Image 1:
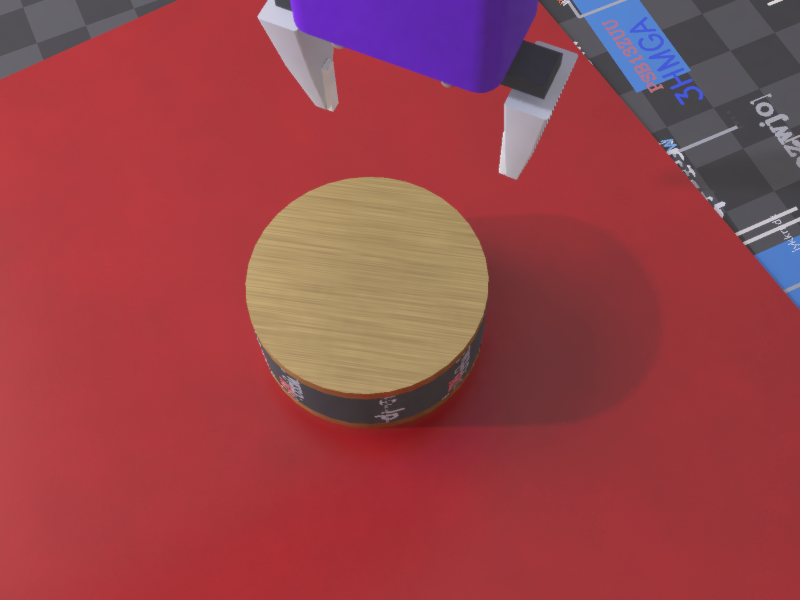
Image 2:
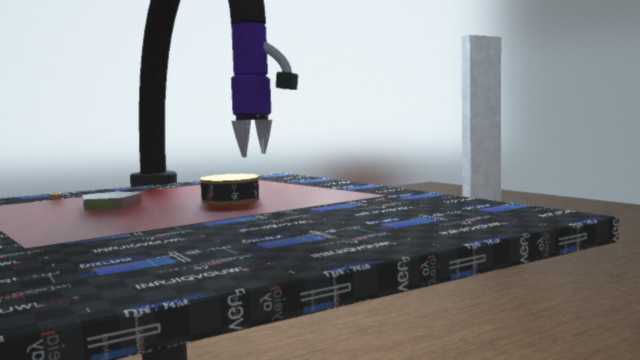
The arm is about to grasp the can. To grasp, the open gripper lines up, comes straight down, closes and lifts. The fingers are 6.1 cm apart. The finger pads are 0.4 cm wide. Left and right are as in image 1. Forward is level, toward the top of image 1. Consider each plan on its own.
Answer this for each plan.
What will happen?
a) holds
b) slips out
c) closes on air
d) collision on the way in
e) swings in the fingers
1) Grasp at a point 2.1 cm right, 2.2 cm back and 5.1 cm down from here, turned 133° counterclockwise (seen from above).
b
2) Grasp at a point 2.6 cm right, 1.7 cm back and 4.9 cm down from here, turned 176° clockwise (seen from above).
d
